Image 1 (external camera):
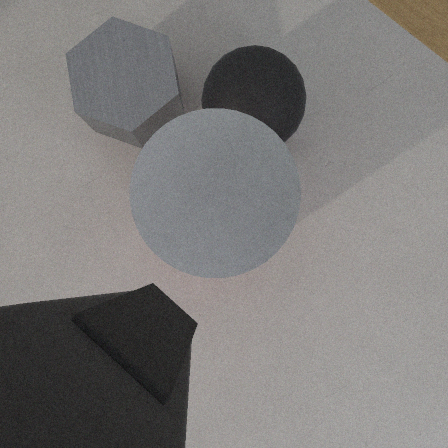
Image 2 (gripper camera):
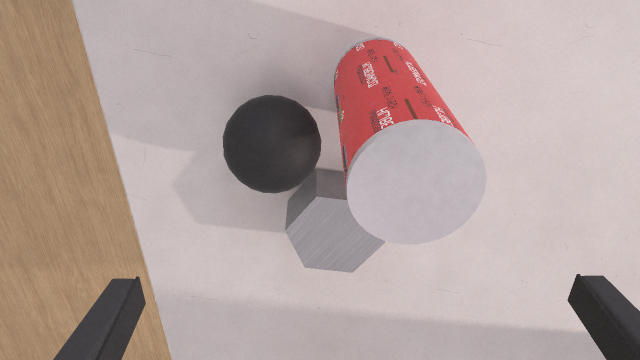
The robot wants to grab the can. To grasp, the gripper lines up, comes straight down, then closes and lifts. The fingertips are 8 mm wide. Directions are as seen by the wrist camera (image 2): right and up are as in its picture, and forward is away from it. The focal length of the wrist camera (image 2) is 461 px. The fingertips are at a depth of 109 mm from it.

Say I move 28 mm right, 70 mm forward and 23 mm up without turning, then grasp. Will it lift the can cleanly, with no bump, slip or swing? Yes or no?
Yes
